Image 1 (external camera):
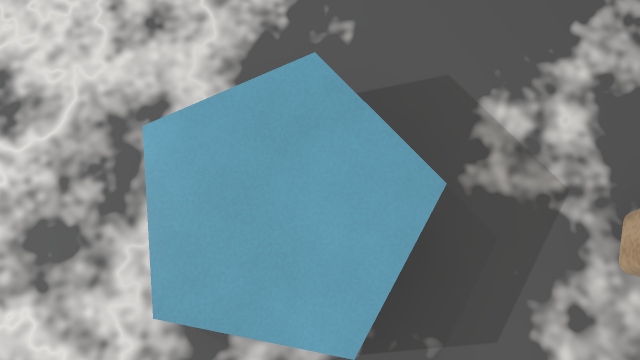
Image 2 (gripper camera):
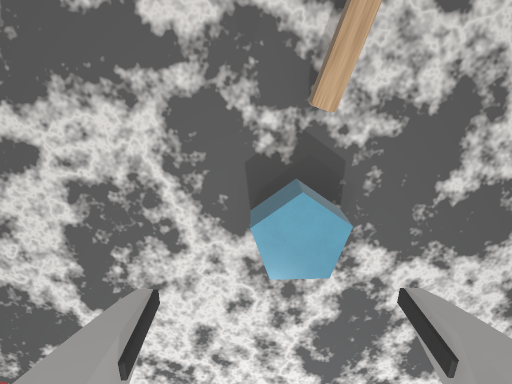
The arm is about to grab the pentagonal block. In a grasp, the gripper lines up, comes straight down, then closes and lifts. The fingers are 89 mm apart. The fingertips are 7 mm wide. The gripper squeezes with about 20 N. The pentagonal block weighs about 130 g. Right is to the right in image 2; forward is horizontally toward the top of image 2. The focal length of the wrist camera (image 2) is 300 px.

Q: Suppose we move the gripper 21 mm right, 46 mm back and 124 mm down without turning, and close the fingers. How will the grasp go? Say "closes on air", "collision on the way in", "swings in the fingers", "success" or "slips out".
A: success

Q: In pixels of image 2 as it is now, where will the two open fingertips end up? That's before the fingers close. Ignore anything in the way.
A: [236, 243] and [345, 243]
